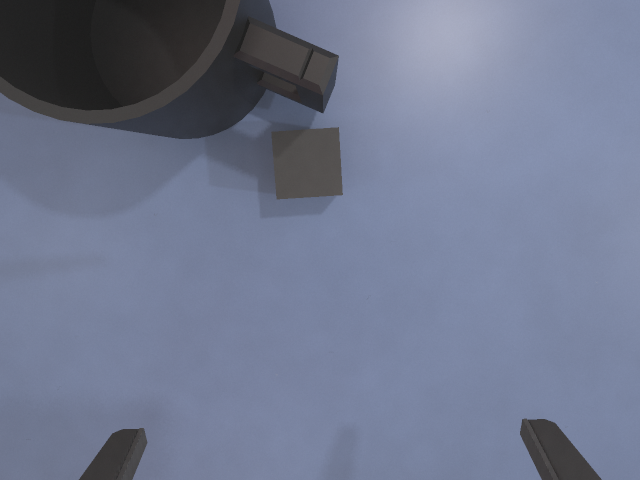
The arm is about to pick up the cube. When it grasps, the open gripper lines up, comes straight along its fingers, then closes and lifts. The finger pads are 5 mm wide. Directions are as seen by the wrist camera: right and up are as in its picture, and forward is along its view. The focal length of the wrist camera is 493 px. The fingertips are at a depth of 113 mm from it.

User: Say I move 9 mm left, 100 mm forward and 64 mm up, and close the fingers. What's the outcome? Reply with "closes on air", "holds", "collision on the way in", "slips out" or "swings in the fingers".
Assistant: holds

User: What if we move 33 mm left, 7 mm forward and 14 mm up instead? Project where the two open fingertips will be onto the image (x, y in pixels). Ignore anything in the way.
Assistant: (20, 366) and (372, 357)

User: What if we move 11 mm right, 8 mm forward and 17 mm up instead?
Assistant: (199, 355) and (551, 346)

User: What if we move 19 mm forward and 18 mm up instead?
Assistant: (171, 340) and (491, 331)
